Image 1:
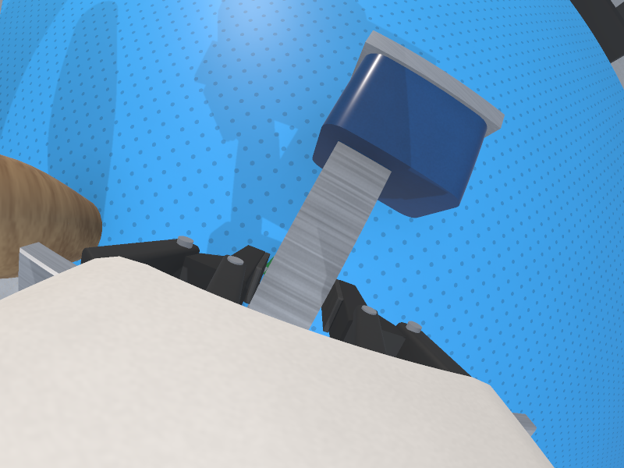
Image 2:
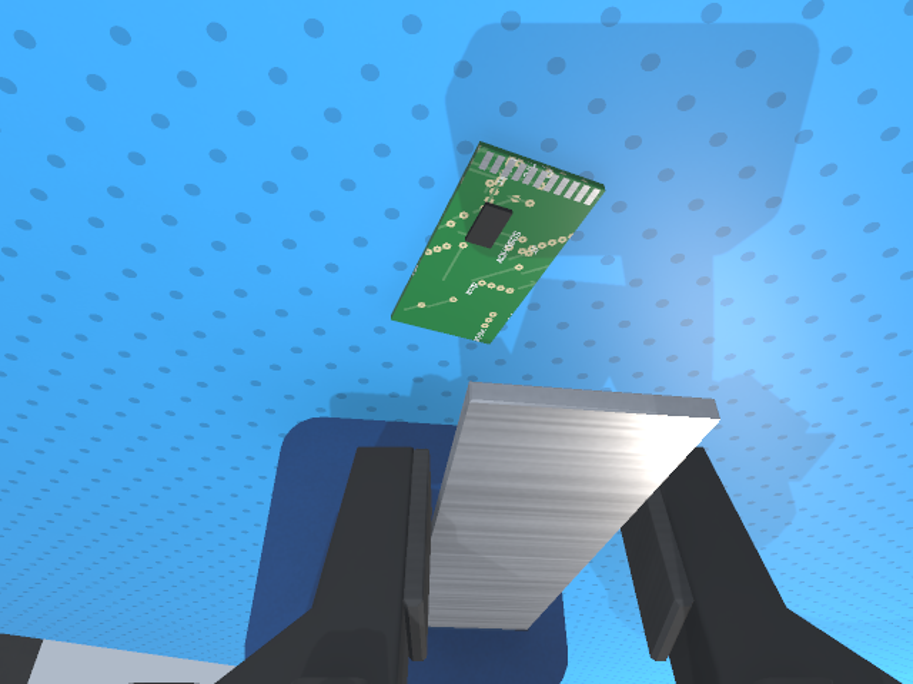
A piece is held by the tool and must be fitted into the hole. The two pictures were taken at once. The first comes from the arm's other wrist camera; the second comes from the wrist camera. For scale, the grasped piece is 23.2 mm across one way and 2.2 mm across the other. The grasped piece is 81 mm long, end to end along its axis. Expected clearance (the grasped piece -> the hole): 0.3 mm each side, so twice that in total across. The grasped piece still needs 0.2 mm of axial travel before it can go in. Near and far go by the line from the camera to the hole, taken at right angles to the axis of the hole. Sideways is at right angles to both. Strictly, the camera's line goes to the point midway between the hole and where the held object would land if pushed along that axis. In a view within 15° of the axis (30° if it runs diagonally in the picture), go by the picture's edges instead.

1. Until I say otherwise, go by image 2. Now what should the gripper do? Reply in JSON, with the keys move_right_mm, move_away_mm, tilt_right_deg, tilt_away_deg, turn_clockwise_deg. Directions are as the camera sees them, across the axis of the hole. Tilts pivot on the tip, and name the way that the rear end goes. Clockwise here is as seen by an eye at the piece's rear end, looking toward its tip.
{"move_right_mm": 0.0, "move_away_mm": 0.0, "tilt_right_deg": 0, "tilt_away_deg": 0, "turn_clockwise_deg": 0}
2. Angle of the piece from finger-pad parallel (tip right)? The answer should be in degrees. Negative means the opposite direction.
-8
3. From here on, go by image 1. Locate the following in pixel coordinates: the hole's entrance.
(364,156)
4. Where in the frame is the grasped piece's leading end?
(364,156)
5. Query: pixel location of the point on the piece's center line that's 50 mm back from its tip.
(301,274)
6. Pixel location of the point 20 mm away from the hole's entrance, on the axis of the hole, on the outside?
(341,201)
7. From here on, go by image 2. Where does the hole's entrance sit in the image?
(467,621)
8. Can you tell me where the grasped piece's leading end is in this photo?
(467,621)
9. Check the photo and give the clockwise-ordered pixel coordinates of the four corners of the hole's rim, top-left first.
(405,611), (527,615), (528,631), (404,627)
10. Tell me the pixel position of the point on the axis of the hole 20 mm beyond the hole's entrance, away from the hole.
(484,592)
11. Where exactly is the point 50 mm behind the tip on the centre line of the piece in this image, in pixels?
(523,525)
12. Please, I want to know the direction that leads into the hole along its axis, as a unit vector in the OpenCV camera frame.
[-0.13, 0.60, 0.79]
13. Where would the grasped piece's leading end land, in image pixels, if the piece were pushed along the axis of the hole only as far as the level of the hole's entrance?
(467,622)
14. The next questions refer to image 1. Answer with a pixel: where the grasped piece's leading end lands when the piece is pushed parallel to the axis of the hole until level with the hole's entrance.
(364,156)
